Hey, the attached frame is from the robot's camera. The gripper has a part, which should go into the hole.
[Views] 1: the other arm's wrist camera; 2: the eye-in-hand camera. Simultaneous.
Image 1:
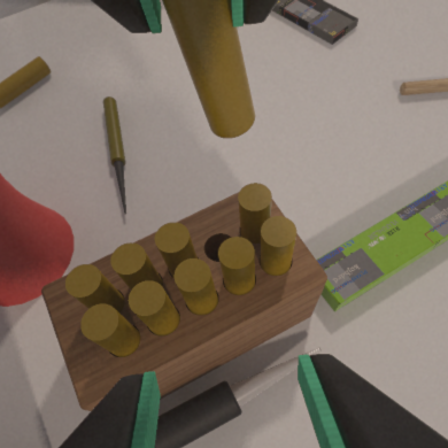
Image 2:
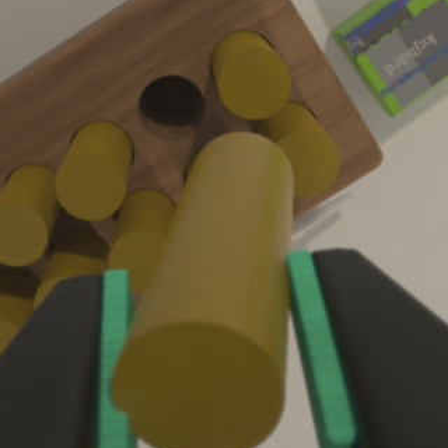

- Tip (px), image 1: (232, 119)
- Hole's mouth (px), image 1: (220, 247)
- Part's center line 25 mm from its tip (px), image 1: (202, 20)
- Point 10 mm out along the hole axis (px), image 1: (217, 234)
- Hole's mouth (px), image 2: (171, 108)
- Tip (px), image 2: (242, 180)
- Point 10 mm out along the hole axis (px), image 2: (171, 119)
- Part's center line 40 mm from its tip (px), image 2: (200, 380)
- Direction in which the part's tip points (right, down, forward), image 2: [0.10, -0.22, 0.97]
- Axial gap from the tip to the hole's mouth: 59.7 mm
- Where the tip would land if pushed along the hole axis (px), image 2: (215, 87)
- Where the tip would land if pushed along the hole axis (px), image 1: (241, 239)

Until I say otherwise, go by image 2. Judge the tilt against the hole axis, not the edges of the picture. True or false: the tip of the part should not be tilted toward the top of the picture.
True

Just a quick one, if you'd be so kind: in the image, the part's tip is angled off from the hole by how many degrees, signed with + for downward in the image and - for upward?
-3°

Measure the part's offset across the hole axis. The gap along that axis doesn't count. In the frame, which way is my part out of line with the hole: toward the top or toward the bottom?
top

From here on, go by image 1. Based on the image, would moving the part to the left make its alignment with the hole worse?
No

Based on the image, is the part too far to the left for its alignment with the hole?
No

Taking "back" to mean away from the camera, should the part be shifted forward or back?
forward

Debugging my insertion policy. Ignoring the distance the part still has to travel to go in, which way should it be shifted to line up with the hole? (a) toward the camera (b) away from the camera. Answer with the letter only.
a
